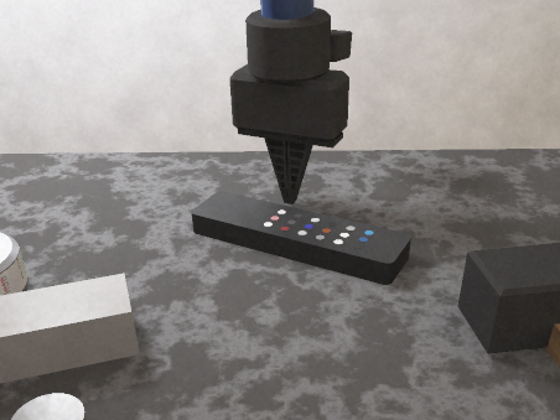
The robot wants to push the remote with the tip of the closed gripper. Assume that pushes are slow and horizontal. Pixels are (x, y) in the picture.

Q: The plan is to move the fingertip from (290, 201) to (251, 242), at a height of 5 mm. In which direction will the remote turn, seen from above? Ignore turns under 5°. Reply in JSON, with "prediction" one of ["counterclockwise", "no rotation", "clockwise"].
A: {"prediction": "counterclockwise"}
